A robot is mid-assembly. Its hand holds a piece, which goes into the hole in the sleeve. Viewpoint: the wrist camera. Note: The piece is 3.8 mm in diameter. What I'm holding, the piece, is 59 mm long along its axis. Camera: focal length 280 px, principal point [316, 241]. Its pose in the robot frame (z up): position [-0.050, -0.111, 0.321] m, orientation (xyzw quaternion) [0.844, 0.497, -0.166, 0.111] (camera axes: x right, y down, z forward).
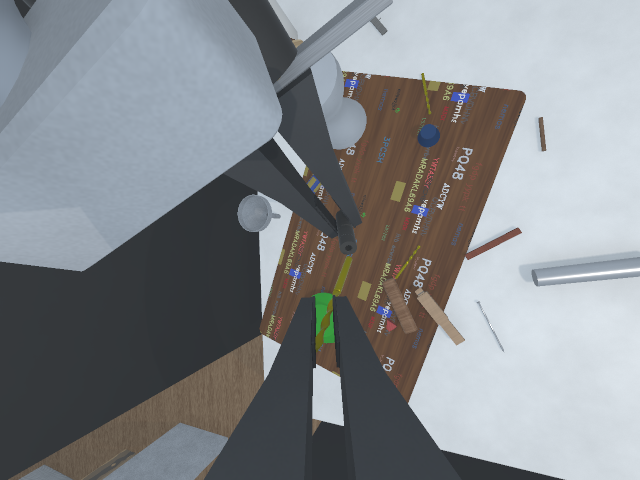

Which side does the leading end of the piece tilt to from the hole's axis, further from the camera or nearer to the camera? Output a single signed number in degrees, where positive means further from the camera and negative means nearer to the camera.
6
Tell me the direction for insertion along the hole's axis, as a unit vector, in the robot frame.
[-0.68, 0.00, -0.74]
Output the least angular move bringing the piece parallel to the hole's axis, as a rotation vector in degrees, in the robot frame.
[-10, 13, 9]
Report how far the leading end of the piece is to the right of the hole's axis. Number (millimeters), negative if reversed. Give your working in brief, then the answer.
Leading end at [349, 258], hole at [348, 248]
Gap along the axis ≈ 5.9 mm
Pushed straight in, it lands at [347, 252]
Its miss has a component of 1.2 px to the left
Scale that way ≈ 1.78 px/mm
Offset = 1.2 / 1.78 = 0.7 mm
=> -0.7
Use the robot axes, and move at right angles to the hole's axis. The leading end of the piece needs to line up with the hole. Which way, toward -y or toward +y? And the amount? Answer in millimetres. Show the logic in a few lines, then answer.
Move to the right ≈ 0.7 mm, along [0.31, 0.90, -0.29]
Move further from the camera ≈ -2.7 mm, along [0.67, -0.43, -0.61]
y: 0.7 × 0.9 + -2.7 × -0.43 = 1.8 mm
=> +y, 1.8 mm
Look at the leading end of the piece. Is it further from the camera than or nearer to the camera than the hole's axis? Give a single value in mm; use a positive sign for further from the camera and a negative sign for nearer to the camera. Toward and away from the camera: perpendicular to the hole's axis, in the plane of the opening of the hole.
2.7
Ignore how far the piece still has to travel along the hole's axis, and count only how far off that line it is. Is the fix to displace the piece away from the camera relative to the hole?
No
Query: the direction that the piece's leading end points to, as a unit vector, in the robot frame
[-0.47, 0.24, -0.85]
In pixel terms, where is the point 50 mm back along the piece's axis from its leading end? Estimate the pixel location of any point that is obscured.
[322, 331]
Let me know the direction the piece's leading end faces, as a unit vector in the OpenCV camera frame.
[0.31, -0.55, 0.78]
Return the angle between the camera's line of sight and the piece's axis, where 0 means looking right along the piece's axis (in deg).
39 degrees
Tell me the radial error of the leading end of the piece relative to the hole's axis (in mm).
2.8 mm
